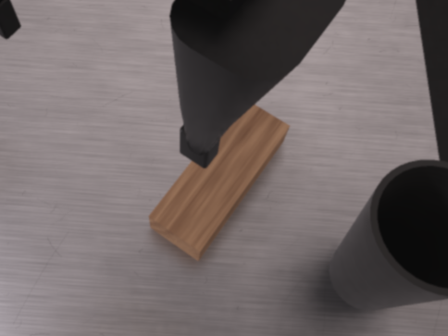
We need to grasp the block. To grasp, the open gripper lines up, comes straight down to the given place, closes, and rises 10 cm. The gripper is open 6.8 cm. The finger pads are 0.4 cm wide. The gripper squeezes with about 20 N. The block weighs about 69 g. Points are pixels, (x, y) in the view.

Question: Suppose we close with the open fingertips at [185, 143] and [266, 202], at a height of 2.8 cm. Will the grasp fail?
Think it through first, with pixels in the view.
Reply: Way in: clear.
Between the pads: nothing. They close 0.2 cm short of it.
Answer: Yes
